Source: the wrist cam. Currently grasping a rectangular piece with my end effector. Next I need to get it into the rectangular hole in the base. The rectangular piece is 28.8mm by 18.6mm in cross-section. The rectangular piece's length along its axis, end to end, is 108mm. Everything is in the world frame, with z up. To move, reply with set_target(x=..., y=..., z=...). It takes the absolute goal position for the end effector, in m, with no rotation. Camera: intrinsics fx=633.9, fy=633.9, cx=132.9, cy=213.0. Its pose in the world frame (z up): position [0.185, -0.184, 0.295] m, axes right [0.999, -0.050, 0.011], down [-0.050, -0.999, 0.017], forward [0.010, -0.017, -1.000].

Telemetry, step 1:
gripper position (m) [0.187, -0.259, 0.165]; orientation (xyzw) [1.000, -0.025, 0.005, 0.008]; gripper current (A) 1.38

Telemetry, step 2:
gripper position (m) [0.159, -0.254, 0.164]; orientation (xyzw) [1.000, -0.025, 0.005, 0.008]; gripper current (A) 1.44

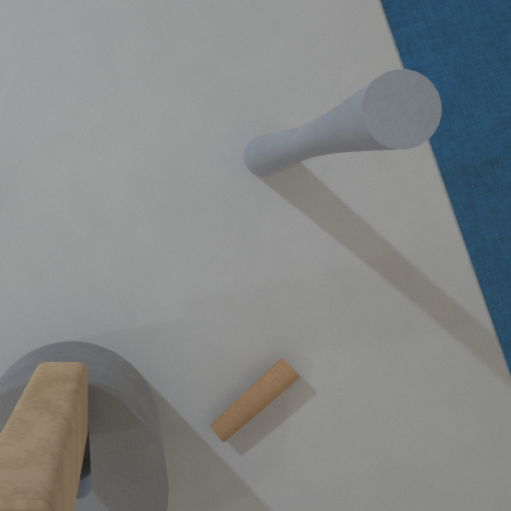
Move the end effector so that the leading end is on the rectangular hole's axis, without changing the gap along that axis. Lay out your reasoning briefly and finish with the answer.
Now at [0.159, -0.254, 0.164]
Move by [-0.001, -0.022, 0.000]
x: 0.159 - 0.001 = 0.158
y: -0.254 - 0.022 = -0.276
z: 0.164 + 0.000 = 0.164
=> set_target(x=0.158, y=-0.276, z=0.164)
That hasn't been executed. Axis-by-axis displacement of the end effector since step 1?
[-0.028, 0.005, -0.001]
